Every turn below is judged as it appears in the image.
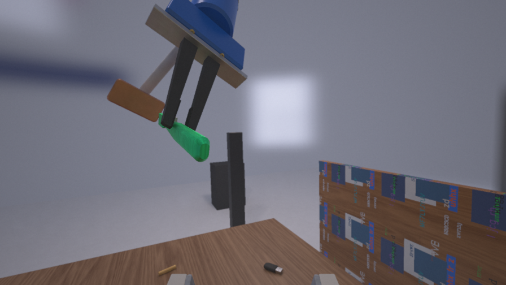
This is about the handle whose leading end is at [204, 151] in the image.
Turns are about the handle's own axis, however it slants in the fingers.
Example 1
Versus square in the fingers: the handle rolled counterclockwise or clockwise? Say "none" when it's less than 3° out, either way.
counterclockwise
